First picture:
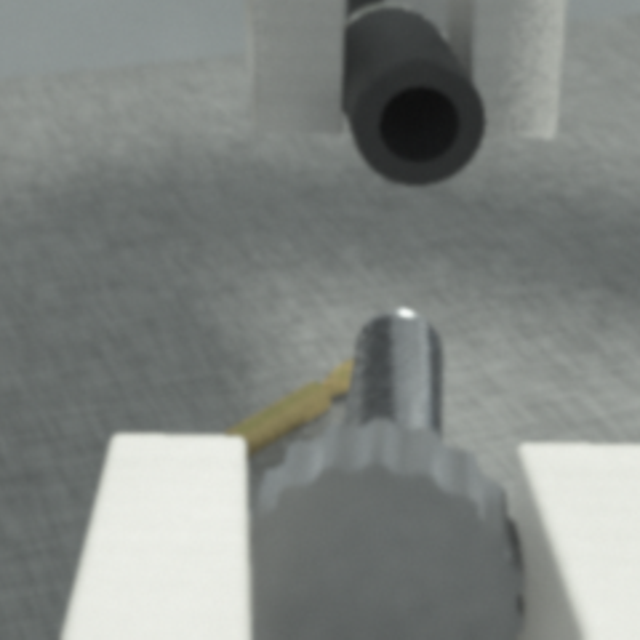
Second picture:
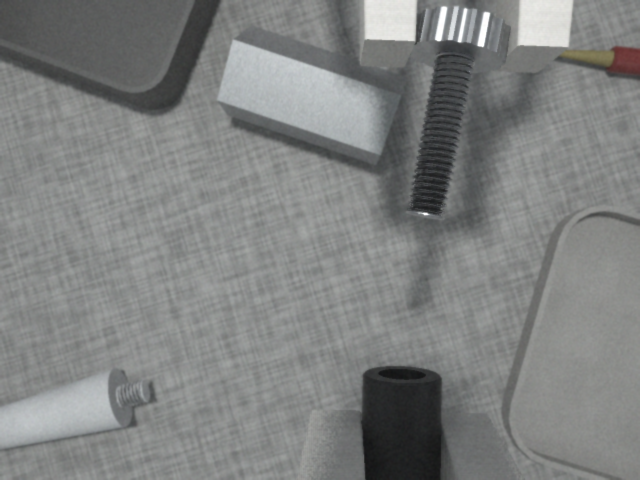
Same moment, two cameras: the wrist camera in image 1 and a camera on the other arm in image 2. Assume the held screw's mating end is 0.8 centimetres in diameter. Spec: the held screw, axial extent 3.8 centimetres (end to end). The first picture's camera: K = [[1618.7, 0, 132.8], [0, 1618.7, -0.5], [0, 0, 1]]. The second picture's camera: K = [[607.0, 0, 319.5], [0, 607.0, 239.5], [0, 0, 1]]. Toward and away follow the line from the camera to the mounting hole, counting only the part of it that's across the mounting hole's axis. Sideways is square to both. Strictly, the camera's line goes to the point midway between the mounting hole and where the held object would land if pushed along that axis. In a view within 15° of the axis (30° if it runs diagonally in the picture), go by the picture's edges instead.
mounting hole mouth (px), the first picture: (419, 124)
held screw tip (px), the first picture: (399, 348)
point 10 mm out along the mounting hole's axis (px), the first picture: (434, 155)
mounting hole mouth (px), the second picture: (401, 374)
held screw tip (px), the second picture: (425, 216)
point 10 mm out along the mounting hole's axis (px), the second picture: (402, 318)
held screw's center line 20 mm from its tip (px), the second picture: (444, 116)
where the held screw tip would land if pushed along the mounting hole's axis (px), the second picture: (422, 360)
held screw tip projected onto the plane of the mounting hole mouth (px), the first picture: (363, 231)
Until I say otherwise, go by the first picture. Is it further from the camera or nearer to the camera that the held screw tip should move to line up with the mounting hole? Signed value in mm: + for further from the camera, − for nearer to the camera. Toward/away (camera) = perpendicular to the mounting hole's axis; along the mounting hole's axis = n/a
-9.0
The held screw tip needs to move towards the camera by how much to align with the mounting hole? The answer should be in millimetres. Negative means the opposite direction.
9.0
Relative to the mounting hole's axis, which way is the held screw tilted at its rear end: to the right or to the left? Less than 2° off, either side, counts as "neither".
left
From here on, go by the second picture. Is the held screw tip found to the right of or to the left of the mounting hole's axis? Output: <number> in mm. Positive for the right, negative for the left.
3.8
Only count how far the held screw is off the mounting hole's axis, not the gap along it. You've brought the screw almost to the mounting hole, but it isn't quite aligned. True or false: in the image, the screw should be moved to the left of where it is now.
True
